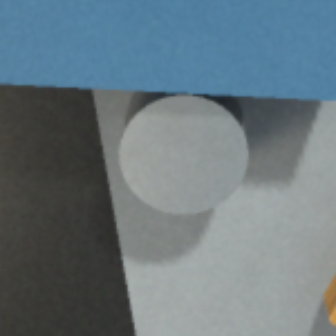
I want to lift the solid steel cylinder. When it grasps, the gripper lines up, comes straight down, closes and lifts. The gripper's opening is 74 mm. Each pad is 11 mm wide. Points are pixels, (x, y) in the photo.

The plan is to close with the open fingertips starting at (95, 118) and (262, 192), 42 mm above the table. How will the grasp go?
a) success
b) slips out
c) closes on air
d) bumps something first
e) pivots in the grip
c
